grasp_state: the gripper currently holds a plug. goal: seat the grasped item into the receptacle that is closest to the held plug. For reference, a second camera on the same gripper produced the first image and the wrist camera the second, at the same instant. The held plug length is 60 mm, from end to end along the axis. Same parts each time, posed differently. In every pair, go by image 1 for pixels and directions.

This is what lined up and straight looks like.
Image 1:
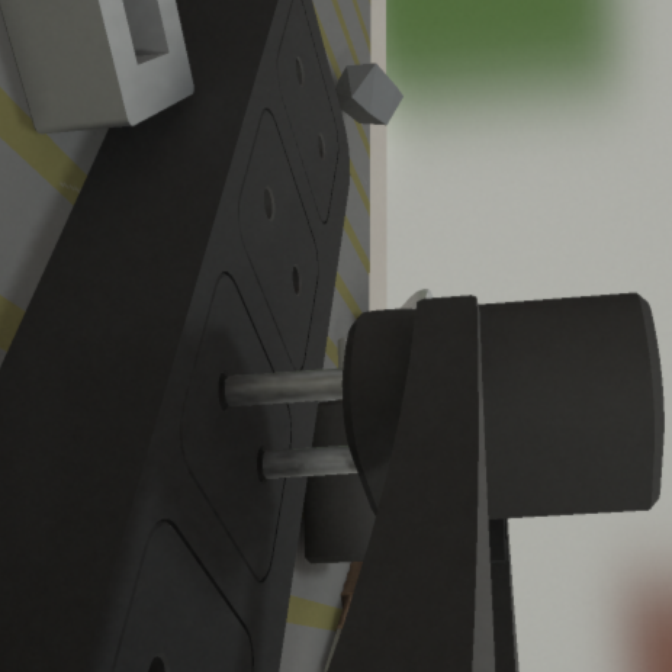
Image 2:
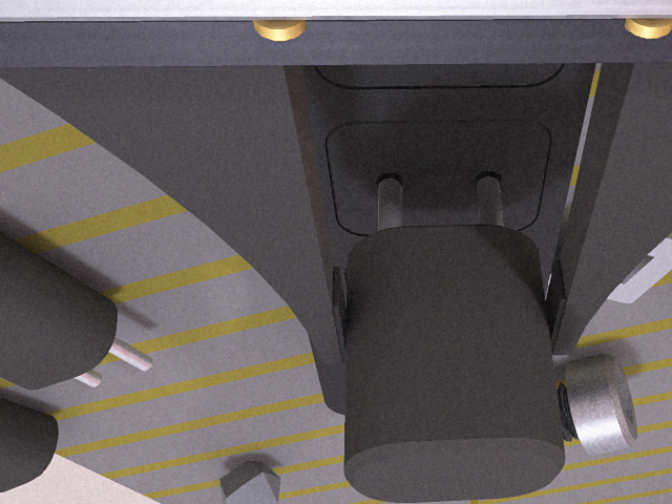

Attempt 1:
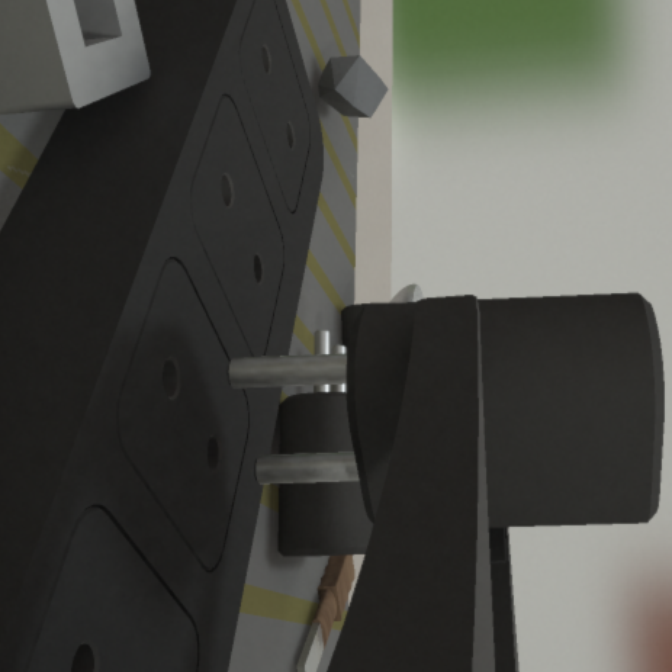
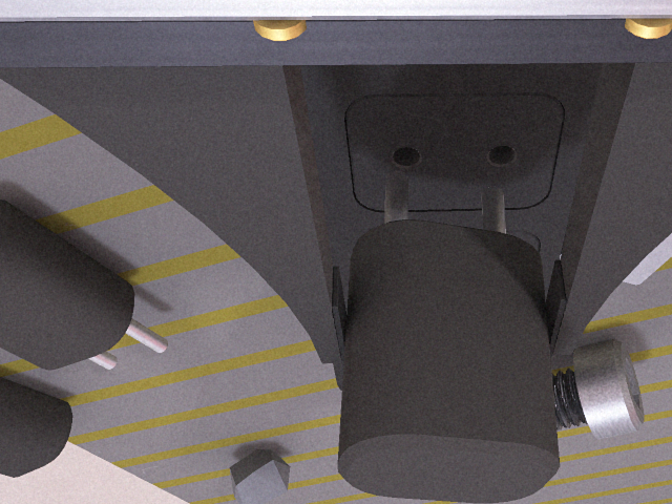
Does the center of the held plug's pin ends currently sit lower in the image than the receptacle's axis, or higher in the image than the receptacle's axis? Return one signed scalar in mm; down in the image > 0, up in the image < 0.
1
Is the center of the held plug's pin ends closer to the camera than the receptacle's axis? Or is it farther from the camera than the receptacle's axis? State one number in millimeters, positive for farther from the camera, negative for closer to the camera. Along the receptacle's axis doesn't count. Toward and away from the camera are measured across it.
2
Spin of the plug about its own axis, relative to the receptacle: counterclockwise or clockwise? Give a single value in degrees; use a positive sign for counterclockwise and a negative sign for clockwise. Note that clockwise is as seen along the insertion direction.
-13.2
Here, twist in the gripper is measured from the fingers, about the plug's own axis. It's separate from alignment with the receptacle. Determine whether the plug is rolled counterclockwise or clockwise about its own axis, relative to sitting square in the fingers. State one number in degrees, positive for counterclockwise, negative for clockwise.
-13.2
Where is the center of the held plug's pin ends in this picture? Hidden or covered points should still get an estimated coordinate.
[244, 423]
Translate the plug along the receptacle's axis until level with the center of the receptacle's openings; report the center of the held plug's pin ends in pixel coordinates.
[199, 425]
